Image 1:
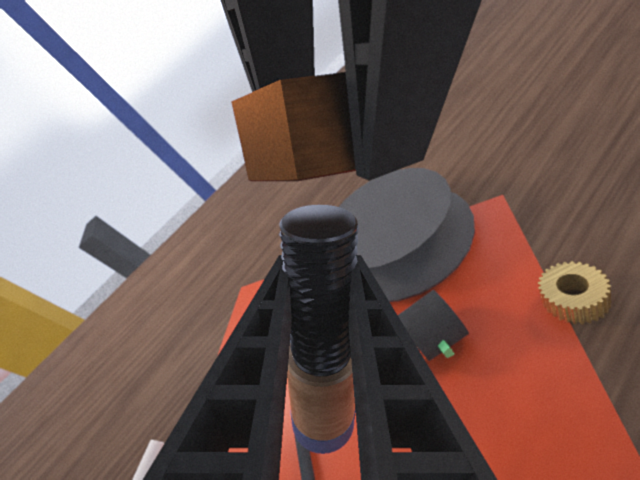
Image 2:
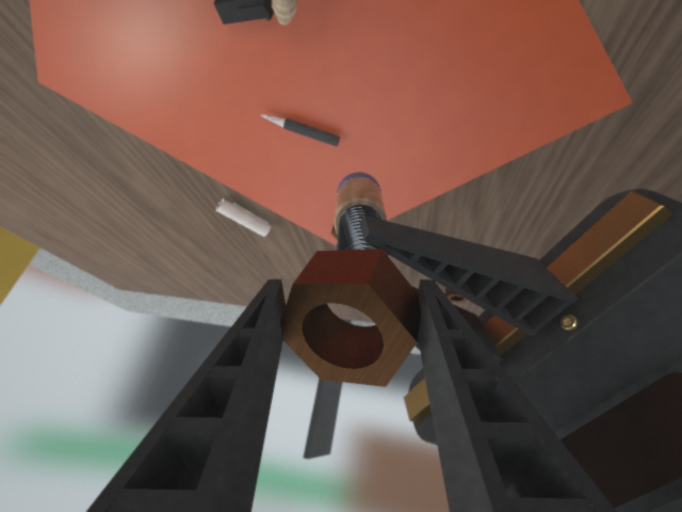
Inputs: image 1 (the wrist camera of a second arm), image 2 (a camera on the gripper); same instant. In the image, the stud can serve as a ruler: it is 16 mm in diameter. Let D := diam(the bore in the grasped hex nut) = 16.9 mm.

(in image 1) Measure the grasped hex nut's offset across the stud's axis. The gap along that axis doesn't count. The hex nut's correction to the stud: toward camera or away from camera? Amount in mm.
Toward camera, 3 mm.

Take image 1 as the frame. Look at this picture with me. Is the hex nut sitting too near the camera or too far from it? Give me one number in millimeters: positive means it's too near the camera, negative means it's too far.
-3 mm

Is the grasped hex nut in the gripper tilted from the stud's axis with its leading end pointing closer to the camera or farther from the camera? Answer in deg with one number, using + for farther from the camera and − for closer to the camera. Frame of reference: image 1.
-12.9

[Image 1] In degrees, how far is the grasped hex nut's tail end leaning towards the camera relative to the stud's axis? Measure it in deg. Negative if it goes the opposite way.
-12.9

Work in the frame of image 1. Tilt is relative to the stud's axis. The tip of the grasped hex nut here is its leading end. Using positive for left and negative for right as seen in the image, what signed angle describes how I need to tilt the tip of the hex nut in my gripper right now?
7.6°

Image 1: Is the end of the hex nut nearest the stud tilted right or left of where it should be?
right

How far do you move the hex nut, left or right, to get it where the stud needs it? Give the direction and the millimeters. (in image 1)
2 mm left
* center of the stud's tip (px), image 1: (318, 220)
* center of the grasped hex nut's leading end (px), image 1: (327, 168)
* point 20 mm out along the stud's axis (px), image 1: (316, 111)
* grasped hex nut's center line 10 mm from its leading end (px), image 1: (319, 111)
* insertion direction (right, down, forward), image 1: [0.02, 0.86, 0.52]
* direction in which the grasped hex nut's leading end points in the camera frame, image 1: [0.15, 0.94, 0.31]
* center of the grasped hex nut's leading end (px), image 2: (358, 297)
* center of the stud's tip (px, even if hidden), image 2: (363, 285)
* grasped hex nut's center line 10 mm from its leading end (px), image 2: (346, 326)
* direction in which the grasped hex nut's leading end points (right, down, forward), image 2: [0.28, -0.48, 0.83]
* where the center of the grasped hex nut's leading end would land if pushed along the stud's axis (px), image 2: (357, 275)
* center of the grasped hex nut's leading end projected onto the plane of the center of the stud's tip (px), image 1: (327, 212)

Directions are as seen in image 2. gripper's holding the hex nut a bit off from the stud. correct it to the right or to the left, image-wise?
to the right
